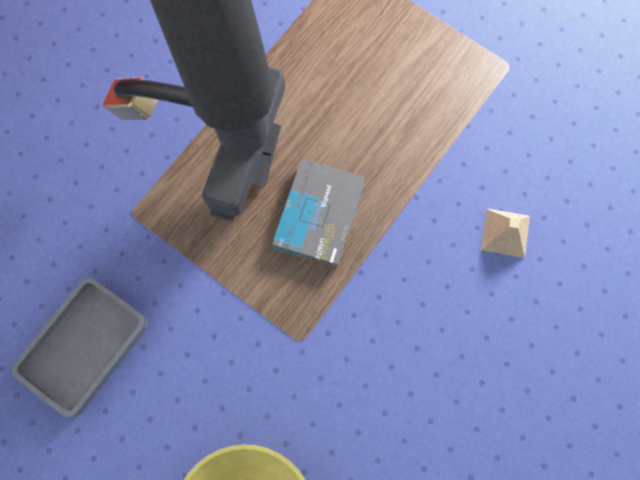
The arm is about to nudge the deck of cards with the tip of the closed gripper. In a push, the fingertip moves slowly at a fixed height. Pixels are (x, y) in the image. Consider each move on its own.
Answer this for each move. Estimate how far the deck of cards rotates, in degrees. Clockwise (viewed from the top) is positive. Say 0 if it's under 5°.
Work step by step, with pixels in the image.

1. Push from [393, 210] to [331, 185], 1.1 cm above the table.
Center of mass: [319, 212]
Looking along the push, its line passes 2.9 cm right of the center of mass.
Pushing on the right turns it counterclockwise.
Answer: -32

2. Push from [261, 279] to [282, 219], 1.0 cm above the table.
Center of mass: [319, 212]
Looking along the push, its line passes 3.1 cm left of the center of mass.
Pushing on the left turns it clockwise.
Answer: 18

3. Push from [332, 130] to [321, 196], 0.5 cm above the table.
Center of mass: [319, 212]
Looking along the push, its line passes 0.1 cm right of the center of mass.
That leaves almost no lever to turn it.
Answer: 0

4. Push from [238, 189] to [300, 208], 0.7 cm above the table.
Center of mass: [319, 212]
Looking along the push, its line passes 0.1 cm right of the center of mass.
That leaves almost no lever to turn it.
Answer: 0

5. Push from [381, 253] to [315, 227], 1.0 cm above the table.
Center of mass: [319, 212]
Looking along the push, its line passes 1.5 cm left of the center of mass.
Pushing on the left turns it clockwise.
Answer: 22

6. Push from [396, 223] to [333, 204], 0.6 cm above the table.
Center of mass: [319, 212]
Looking along the push, its line passes 1.2 cm right of the center of mass.
Pushing on the right turns it counterclockwise.
Answer: -10
